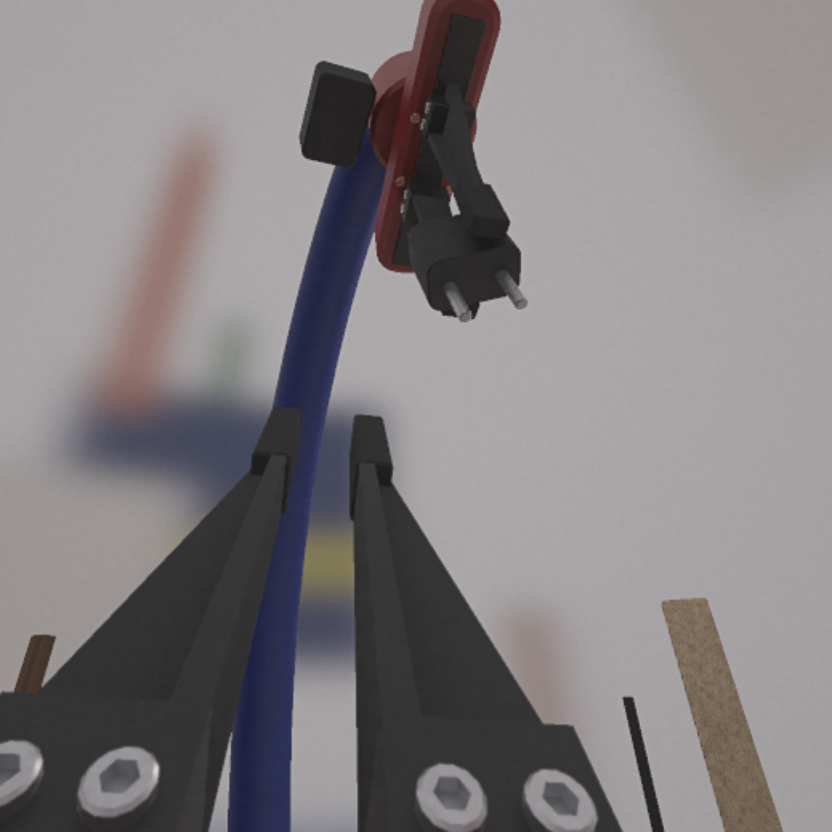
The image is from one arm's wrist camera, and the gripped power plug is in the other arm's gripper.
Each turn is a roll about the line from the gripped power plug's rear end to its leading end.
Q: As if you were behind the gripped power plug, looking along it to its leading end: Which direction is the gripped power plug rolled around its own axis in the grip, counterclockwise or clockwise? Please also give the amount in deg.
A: clockwise, 19 deg
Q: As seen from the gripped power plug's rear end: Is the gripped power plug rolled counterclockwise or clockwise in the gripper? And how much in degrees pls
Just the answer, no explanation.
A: clockwise, 19 deg
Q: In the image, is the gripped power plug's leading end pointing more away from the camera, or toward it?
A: toward
